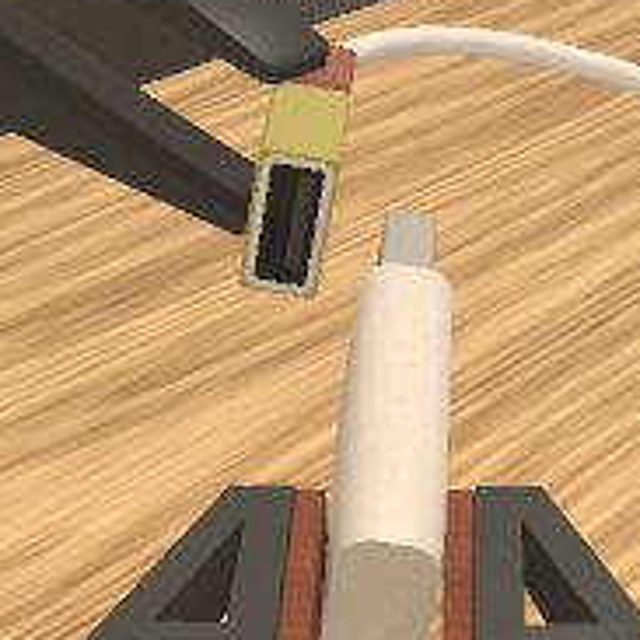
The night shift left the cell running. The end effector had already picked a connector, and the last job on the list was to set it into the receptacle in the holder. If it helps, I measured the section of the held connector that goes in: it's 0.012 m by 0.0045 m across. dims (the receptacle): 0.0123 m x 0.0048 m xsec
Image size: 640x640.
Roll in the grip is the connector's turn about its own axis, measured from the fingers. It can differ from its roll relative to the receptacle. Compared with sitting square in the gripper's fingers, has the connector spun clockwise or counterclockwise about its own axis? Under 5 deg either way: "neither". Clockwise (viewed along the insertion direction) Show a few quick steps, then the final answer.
Across its tip, its midline runs from [376, 264] to [426, 272]
Square in the fingers, that would run from [376, 268] to [426, 268]
So it's rolled about 10° clockwise
Final answer: Clockwise
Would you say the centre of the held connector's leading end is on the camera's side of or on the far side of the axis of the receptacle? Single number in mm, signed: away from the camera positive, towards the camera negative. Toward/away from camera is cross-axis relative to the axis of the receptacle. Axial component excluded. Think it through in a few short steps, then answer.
Tip at [401, 268], receptacle at [288, 225]
Gap along the axis ≈ 1.4 mm
Pushed straight in, it lands at [401, 260]
Its miss has a component of 20.6 px away from the camera
Scale that way ≈ 9.51 px/mm
Offset = 20.6 / 9.51 = 2.2 mm
Final answer: 2.2
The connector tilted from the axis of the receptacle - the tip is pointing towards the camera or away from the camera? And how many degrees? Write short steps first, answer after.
If it were straight, the connector would be seen about 33° from end-on
It's seen about 33° from end-on
Its tail end leans 33 - 33 = 0°
Final answer: 0 deg
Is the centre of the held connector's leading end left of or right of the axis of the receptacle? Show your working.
Tip at [401, 268], receptacle at [288, 225]
Gap along the axis ≈ 1.4 mm
Pushed straight in, it lands at [401, 260]
Its miss has a component of 116.6 px right
Scale that way ≈ 11.2 px/mm
Offset = 116.6 / 11.2 = 10.4 mm
Final answer: Right
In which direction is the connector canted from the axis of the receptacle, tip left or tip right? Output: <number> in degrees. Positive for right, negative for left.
0
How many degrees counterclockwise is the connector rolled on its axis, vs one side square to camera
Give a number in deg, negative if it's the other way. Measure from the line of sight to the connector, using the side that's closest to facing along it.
-5
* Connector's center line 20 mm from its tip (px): [391, 401]
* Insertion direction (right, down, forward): [0.01, -0.49, 0.87]
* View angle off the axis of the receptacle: 32 deg
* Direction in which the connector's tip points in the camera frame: [0.01, -0.49, 0.87]
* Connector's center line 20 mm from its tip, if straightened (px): [391, 401]
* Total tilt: 0 deg
